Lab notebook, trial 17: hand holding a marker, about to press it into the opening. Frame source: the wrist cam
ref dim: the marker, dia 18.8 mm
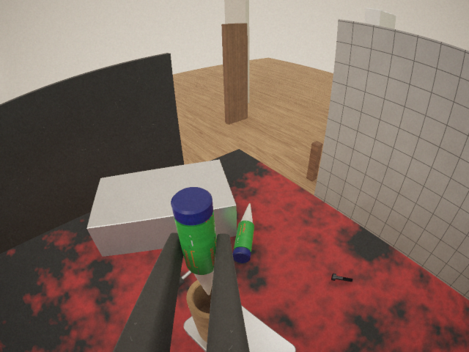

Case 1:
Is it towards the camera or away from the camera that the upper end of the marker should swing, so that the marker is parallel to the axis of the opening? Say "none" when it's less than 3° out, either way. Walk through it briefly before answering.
If it were straight, the marker would be seen about 29° from end-on
It's seen about 29° from end-on
Its upper end leans 29 - 29 = 0°
Final answer: none
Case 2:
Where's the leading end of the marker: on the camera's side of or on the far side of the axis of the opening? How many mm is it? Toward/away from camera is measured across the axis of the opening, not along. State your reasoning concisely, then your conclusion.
Bottom at (208, 293), opening at (211, 296)
Gap along the axis ≈ 1.8 mm
Pushed straight in, it lands at (209, 295)
Its miss has a component of 1.6 px away from the camera
Scale that way ≈ 1.25 px/mm
Offset = 1.6 / 1.25 = 1.3 mm
Final answer: far side, 1.3 mm
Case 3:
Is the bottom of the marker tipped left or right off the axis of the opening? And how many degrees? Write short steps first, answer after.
Bottom at (208, 293)
50 mm back along its center line: (199, 248)
If it were straight, that would be at (200, 248)
The difference has a component of 0.1 px left
At about 1.87 px/mm, that's 0.1 / 1.87 = 0.1 mm
Its upper end leans asin(0.1 / 50) = 0° that way
Final answer: 0°
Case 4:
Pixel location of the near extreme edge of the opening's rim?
(214, 312)
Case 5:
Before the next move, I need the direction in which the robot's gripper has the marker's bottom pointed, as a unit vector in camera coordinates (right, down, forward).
[0.02, 0.81, 0.58]
